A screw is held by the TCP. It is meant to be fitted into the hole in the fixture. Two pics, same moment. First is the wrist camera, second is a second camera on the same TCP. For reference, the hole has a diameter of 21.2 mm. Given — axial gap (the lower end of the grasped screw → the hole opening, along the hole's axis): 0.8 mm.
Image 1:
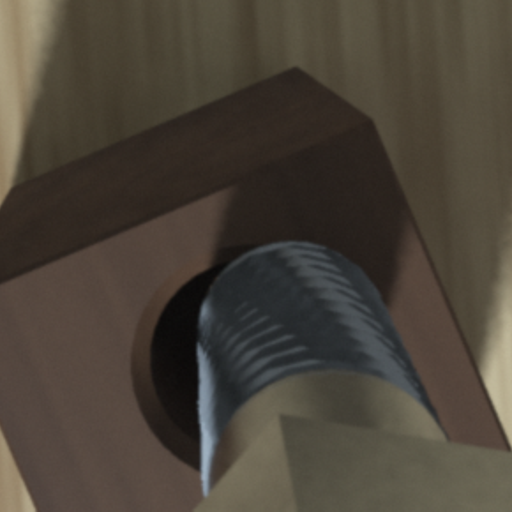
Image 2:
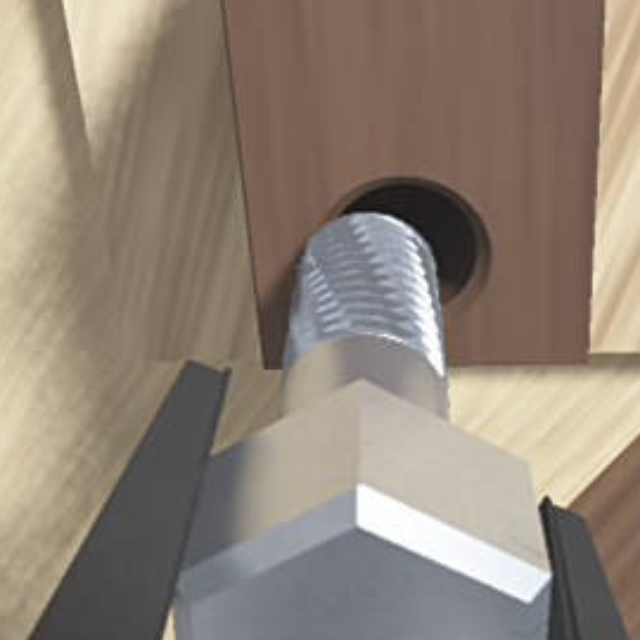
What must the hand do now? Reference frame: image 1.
Tilt the screw's back end 2° to the right and 4° toward the viewer, pivoting on its tip. Move the screw 5.1 mm to the left and 2.4 mm away from the viewer. Then guide it straight in.
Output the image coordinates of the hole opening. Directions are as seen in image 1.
(251, 364)
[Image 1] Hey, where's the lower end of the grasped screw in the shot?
(290, 329)
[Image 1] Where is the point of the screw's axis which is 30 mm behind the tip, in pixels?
(323, 456)
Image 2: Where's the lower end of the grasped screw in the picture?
(366, 274)
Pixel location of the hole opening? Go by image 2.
(402, 258)
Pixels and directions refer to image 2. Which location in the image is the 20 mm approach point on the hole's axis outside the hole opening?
(399, 331)
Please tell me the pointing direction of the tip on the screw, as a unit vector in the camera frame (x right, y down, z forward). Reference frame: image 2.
[-0.02, -0.46, 0.89]
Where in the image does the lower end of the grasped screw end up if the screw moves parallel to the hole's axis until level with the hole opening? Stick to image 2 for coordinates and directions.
(366, 271)
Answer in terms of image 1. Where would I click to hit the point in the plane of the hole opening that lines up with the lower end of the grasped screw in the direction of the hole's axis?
(289, 327)
